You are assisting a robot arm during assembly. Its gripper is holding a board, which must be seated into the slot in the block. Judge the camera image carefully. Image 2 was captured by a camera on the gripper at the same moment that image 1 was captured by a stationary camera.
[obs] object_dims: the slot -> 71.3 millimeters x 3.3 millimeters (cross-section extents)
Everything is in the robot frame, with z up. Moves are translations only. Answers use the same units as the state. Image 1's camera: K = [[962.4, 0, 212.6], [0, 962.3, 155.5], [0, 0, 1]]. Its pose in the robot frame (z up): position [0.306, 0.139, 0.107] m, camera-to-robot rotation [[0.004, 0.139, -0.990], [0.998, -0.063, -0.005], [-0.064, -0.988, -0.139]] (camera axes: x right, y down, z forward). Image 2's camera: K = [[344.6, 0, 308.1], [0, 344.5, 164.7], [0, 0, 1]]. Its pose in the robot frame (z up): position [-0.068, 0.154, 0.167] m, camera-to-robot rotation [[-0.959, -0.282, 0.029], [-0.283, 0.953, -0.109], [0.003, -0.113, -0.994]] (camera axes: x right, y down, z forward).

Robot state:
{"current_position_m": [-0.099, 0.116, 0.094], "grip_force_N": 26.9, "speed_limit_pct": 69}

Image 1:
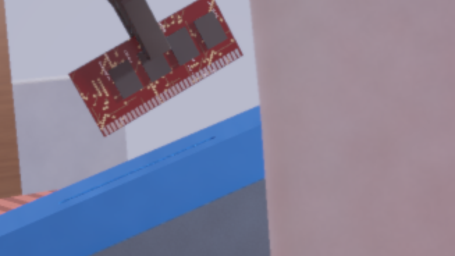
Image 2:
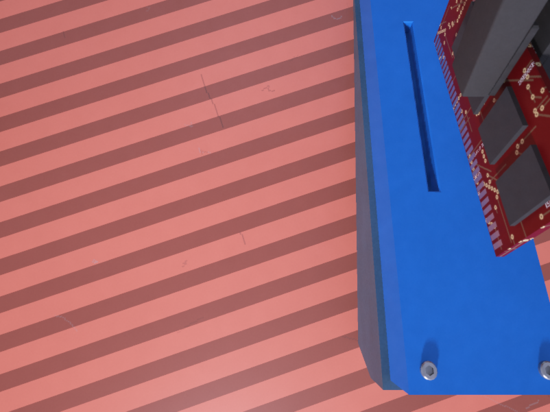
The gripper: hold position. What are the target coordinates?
[-0.099, 0.116, 0.094]
